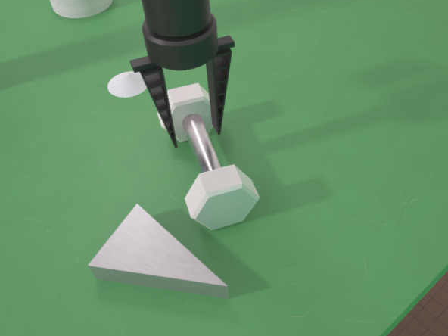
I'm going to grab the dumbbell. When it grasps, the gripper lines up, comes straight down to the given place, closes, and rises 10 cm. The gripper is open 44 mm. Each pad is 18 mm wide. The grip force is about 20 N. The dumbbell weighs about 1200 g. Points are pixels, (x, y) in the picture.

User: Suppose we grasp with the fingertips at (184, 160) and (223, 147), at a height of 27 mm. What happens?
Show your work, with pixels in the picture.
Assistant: Way in: clear.
The fingers overlap it by 15 mm from their tips.
Width at the pads: 24 mm
Once gripped, the pads press on it head-on.
Weight: about 1200 g
Center of mass: (204, 152), 0 mm horizontally from the middle of where it's gripped
The pads can hold that.
Answer: It's held firmly, and lifts cleanly.
